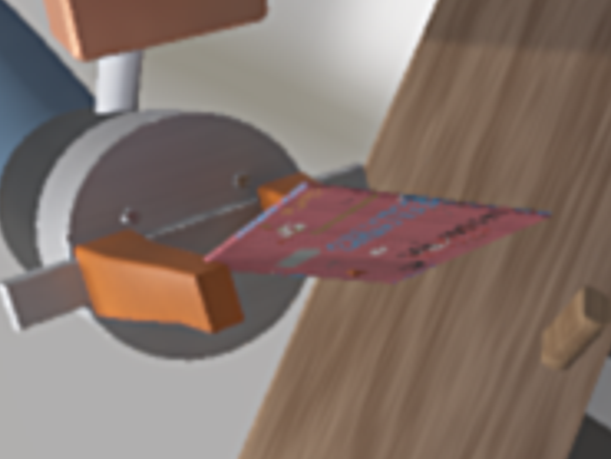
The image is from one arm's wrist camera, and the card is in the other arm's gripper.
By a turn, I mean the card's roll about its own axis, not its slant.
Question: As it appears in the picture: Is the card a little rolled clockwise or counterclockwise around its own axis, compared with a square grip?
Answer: Clockwise

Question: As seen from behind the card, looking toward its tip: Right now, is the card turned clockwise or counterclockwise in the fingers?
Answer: Counterclockwise

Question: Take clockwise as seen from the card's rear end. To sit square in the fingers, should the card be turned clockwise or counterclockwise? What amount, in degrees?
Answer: Clockwise, 25°

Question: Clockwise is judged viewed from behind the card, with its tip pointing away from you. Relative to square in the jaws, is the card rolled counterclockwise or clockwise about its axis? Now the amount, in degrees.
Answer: Counterclockwise, 25°
